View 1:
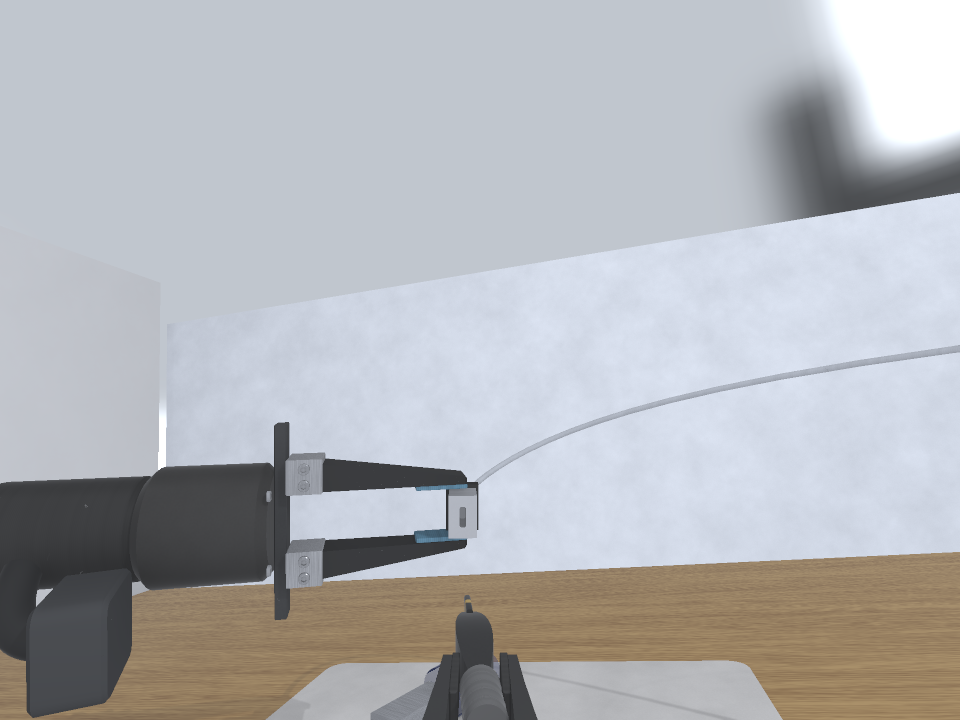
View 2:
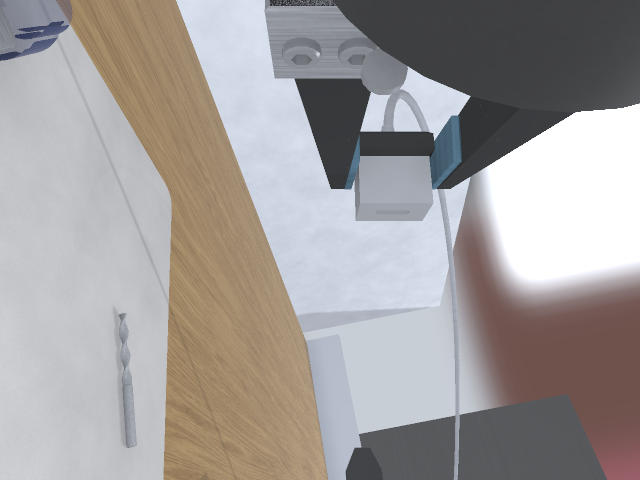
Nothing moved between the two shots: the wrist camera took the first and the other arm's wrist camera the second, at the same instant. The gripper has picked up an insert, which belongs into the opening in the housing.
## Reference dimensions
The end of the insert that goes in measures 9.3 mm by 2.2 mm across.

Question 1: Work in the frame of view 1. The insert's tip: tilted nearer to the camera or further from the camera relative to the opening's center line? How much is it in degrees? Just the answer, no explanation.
further, 2.5°
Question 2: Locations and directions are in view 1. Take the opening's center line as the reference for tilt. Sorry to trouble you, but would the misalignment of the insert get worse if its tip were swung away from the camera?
Yes
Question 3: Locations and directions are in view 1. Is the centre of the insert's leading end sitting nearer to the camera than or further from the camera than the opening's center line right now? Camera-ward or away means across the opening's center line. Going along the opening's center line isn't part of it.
further
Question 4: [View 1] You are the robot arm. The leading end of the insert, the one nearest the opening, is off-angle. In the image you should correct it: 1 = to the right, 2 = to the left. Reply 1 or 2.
1
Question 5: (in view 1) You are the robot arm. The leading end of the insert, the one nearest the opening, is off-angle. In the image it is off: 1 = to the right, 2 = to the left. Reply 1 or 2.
2
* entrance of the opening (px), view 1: (462, 517)
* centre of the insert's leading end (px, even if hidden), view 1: (466, 601)
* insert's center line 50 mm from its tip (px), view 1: (478, 676)
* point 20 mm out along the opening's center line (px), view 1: (463, 530)
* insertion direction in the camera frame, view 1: [-0.05, -0.01, 1.00]
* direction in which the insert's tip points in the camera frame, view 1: [-0.09, 0.04, 0.99]
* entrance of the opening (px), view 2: (392, 212)
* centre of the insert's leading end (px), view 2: (362, 447)
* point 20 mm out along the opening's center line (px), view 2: (396, 275)
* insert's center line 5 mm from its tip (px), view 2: (363, 468)
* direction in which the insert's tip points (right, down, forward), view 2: [-0.05, -0.96, 0.28]
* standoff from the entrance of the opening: 65.9 mm
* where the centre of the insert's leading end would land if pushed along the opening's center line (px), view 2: (354, 212)
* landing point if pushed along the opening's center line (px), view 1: (463, 540)
